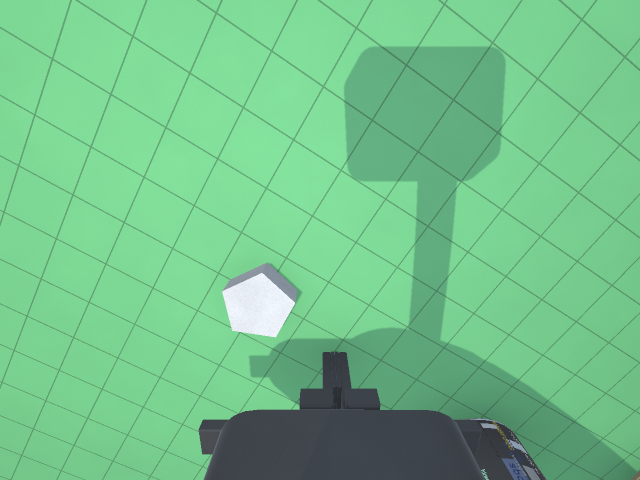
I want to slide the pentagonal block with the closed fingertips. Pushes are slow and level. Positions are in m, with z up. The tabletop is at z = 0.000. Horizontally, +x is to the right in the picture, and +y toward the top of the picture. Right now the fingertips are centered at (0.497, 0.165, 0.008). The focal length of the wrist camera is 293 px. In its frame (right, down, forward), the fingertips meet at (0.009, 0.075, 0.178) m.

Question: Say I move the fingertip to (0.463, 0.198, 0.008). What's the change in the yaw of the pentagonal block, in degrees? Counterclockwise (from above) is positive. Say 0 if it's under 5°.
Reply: 0

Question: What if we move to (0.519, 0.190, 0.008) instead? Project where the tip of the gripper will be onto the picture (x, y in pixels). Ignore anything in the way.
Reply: (374, 327)
